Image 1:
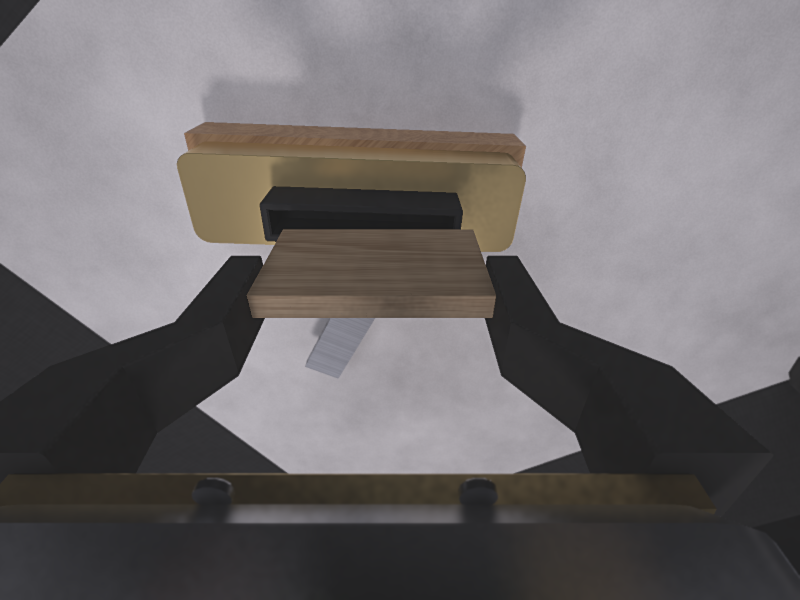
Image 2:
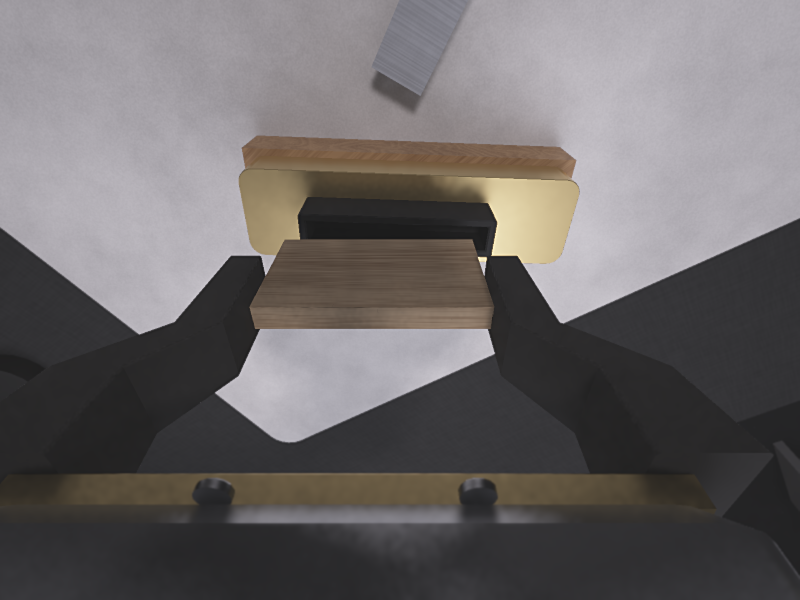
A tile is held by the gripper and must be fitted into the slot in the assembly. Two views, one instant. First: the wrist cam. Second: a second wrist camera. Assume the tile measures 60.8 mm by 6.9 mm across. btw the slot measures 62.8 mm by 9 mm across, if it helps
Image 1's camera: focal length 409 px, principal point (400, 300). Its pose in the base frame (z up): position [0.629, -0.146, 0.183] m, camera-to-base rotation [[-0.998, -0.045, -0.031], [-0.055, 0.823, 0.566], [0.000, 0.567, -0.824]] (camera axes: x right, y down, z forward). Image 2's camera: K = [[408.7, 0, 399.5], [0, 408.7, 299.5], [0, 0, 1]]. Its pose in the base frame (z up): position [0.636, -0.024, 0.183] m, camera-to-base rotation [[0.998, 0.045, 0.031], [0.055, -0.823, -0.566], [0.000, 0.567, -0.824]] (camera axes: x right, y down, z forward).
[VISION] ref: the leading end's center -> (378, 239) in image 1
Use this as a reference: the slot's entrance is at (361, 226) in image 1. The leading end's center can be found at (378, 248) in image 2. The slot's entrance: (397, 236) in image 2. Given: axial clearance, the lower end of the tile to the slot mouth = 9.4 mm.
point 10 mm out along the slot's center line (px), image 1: (359, 239)
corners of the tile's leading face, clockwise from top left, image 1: (283, 229), (473, 229), (471, 248), (286, 248)
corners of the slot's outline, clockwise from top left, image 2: (305, 221), (489, 227), (485, 251), (308, 245)
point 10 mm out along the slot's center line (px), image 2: (397, 250)
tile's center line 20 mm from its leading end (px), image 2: (375, 280)
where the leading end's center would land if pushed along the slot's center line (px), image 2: (379, 236)
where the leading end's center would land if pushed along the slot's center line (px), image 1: (379, 226)

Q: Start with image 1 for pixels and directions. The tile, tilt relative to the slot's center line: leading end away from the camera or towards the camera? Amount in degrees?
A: 0°

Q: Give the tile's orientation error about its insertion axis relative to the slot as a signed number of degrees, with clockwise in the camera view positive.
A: -2°
